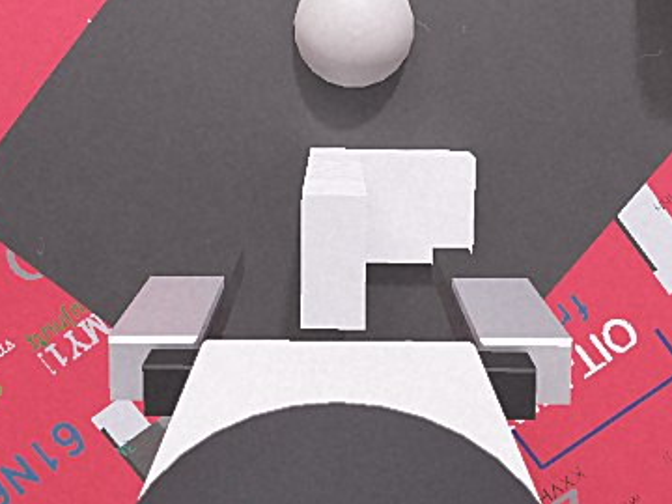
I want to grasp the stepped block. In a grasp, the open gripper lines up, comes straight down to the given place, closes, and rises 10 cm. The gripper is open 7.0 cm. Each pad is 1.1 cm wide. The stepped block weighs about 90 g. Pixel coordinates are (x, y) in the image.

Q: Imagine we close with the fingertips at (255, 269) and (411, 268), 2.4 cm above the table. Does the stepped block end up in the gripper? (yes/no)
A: yes
